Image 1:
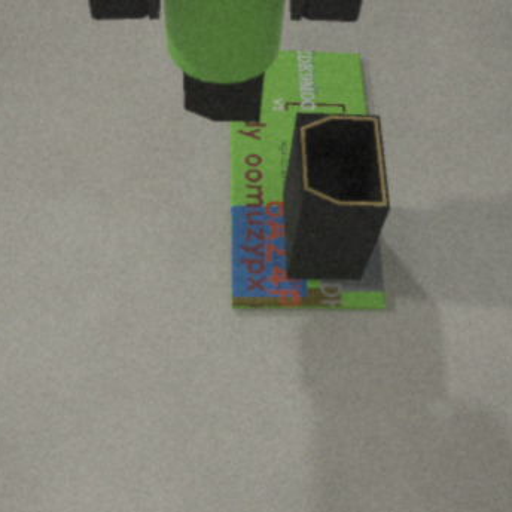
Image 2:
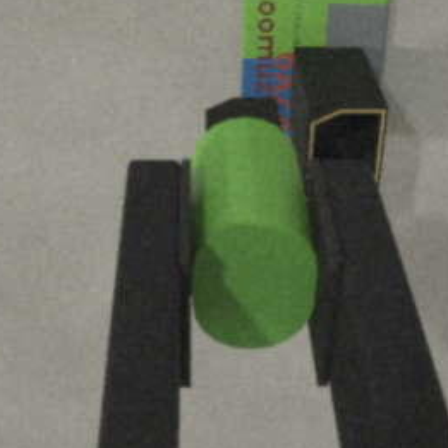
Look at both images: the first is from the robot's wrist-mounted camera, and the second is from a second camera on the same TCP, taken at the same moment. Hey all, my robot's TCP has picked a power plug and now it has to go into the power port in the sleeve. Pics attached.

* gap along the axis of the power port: 11 mm
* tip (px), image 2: (239, 139)
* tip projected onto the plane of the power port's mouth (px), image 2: (236, 113)
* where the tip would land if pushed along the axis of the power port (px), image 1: (220, 117)
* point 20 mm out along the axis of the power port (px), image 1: (359, 95)
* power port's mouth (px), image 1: (342, 158)
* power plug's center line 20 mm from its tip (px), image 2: (244, 193)

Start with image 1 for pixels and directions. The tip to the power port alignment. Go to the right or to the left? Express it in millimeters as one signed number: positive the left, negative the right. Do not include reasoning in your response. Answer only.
-24
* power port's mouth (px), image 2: (345, 153)
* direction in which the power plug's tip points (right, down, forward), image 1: [-0.03, 0.28, 0.96]
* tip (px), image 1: (221, 82)

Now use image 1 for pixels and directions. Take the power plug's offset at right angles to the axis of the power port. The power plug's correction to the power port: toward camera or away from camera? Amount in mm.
Toward camera, 5 mm.

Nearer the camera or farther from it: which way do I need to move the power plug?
Nearer the camera.
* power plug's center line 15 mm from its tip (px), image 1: (223, 27)
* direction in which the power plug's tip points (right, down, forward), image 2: [-0.01, -0.49, 0.87]
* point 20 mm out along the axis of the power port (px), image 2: (360, 203)
